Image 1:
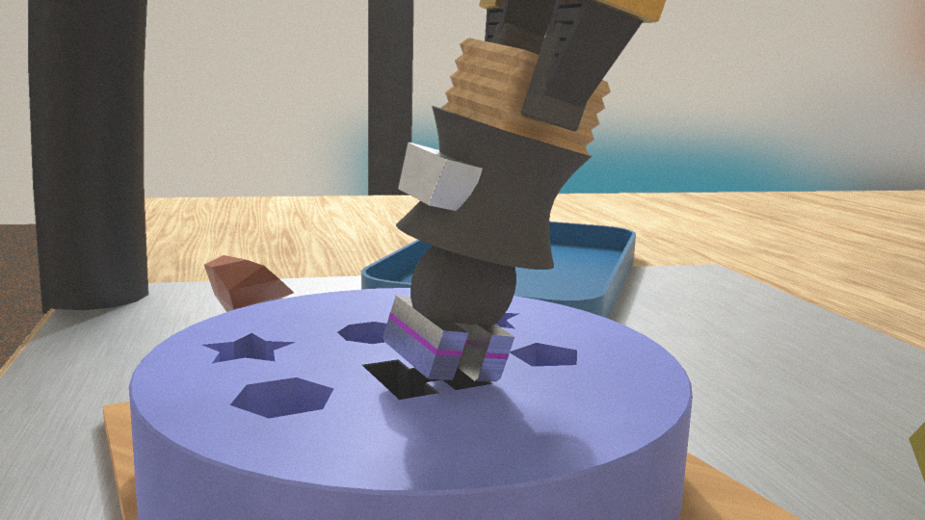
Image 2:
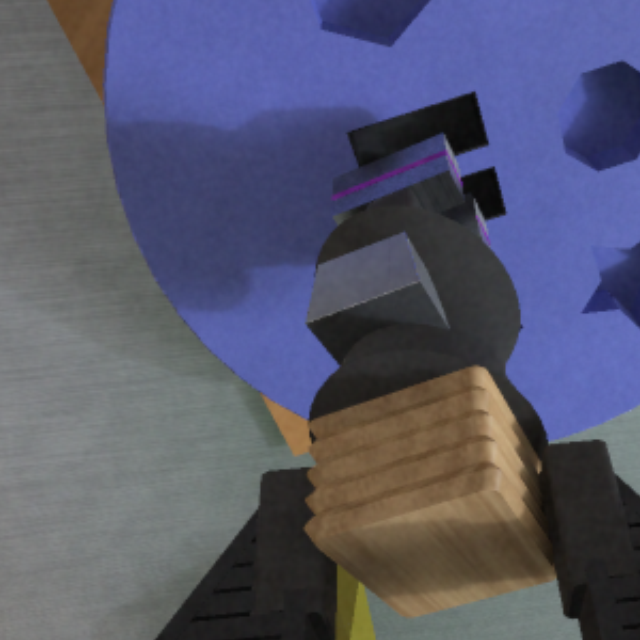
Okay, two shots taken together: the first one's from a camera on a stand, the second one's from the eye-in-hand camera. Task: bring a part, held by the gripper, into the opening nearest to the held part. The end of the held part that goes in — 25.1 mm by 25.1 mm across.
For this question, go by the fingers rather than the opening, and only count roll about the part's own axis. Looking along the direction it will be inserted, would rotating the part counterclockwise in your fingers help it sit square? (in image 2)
No

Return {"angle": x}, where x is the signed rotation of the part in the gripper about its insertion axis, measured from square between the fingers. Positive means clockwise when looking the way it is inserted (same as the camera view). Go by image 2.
{"angle": -20}

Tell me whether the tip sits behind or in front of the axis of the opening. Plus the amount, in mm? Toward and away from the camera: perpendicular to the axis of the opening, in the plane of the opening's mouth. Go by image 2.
Behind, 2.2 mm

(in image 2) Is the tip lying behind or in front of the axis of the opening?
Behind

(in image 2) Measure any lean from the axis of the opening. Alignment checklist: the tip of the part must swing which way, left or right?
left

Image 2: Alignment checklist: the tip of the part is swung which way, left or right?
right

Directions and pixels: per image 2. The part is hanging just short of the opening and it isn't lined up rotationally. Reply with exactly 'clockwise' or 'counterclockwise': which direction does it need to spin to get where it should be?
clockwise

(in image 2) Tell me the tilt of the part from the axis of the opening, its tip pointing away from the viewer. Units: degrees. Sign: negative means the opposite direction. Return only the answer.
-15

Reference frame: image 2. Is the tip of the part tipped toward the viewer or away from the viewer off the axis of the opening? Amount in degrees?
Toward, 15 degrees

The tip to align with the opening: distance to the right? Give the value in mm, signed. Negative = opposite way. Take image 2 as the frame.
5.2
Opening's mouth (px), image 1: (425, 374)
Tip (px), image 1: (440, 361)
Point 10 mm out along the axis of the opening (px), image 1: (426, 341)
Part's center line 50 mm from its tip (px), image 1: (494, 193)
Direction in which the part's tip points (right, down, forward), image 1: [-0.30, 0.93, 0.19]
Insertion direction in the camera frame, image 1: [-0.03, 0.97, 0.22]
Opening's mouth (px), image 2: (430, 175)
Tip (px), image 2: (412, 198)
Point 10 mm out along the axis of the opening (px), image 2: (435, 190)
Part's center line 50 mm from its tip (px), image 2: (427, 370)
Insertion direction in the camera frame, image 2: [-0.14, -0.55, 0.82]
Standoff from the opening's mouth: 5.3 mm
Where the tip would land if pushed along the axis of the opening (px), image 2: (410, 190)
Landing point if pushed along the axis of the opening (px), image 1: (439, 379)

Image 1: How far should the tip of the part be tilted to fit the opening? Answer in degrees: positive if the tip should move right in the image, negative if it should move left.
+16°

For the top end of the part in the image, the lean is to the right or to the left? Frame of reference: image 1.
right
